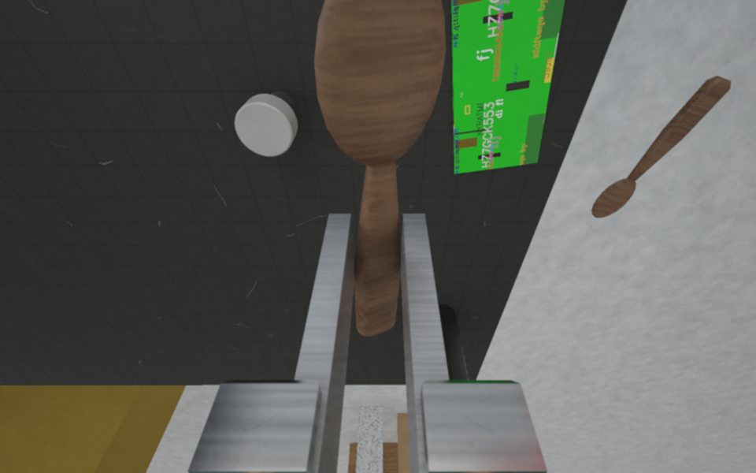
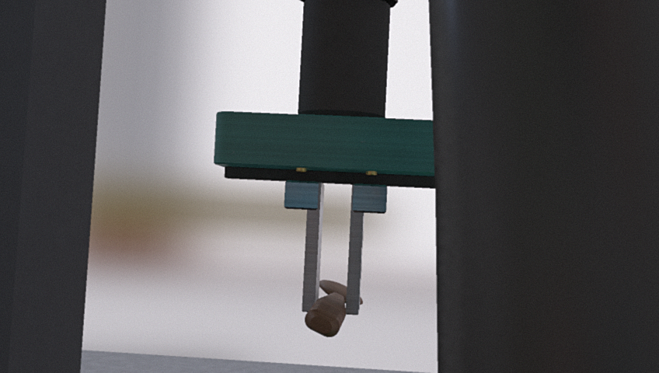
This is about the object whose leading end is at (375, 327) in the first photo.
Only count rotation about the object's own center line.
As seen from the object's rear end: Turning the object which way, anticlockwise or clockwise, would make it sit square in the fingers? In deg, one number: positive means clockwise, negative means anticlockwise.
23
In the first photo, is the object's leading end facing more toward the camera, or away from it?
Away
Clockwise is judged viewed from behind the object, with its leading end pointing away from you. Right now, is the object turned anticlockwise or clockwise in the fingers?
Anticlockwise
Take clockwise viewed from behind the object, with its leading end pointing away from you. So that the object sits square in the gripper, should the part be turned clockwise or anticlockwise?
Clockwise
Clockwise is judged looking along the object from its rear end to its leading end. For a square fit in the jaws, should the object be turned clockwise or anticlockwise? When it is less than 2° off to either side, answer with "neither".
Clockwise
